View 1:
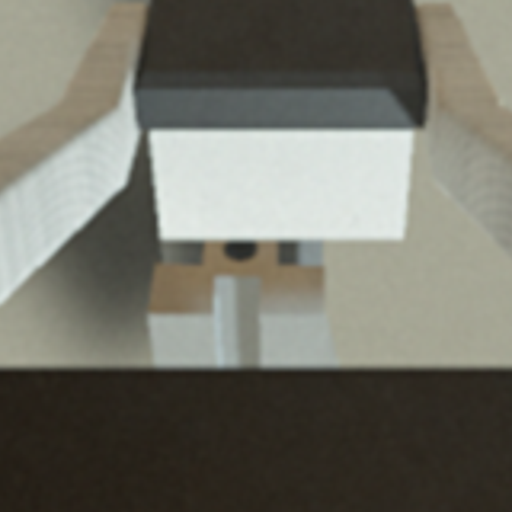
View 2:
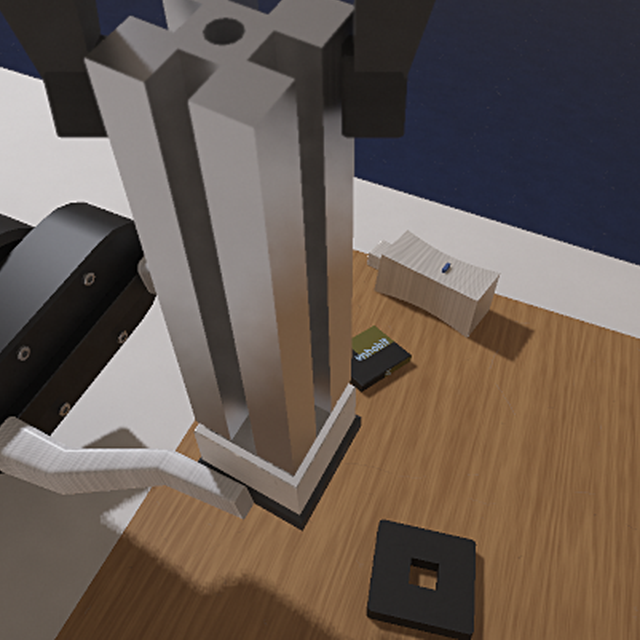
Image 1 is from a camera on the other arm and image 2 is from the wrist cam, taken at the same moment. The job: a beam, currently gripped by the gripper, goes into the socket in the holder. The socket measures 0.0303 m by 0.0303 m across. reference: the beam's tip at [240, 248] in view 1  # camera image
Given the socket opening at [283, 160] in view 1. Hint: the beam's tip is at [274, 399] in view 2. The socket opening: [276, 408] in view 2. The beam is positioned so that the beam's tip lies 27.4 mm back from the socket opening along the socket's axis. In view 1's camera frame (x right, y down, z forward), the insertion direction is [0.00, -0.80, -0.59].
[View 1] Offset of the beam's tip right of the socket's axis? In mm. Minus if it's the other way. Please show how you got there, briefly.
Tip at [240, 248], socket at [283, 160]
Gap along the axis ≈ 27.4 mm
Pushed straight in, it lands at [235, 133]
Its miss has a component of 48.0 px left
Scale that way ≈ 6.16 px/mm
Offset = 48.0 / 6.16 = 7.8 mm
Answer: -7.8
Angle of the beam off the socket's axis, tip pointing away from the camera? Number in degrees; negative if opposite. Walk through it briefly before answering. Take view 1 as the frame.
Tip at [240, 248]
30 mm back along its center line: [245, 353]
If it were straight, that would be at [245, 353]
The difference has a component of 0.4 px farther from the camera
At about 4.15 px/mm, that's 0.4 / 4.15 = 0.1 mm
Its back end leans asin(0.1 / 30) = 0° that way
Answer: 0
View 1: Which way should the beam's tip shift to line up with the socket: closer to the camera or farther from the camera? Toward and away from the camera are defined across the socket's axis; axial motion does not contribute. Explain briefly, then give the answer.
View 1: tip at [240, 248], socket at [283, 160]
View 2: tip at [274, 399], socket at [276, 408]
Let g be the gap along the axis, d the offset away from view 1's camera, and s the offset to the right in view 1
s ≈ -7.8 mm
In view 1 it looks 15.8 mm out along the axis: 0.74 g - 0.67 d - 0.02 s = 15.8
In view 2 it looks 0.0 mm across the axis (right is positive): 0.74 d + 0.67 s = 0.0
Solving: g = 27.5 mm, d = 7.1 mm
Answer: Closer
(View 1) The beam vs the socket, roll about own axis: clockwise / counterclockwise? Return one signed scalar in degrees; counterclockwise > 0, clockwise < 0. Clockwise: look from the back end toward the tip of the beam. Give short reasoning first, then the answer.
Across its tip, its midline runs from [157, 248] to [323, 248]
Matched to the socket, that would run from [157, 248] to [323, 248]
So it's rolled about 0°
Answer: 0
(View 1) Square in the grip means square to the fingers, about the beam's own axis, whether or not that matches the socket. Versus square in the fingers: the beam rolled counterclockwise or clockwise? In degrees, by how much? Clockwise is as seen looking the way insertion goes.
29 deg clockwise
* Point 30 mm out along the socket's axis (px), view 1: [285, 286]
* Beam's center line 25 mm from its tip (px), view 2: [268, 354]
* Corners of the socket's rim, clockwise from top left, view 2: [260, 346], [345, 389], [293, 477], [204, 427]
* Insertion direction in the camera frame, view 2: [0.01, 0.66, 0.75]
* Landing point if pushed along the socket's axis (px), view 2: [280, 442]
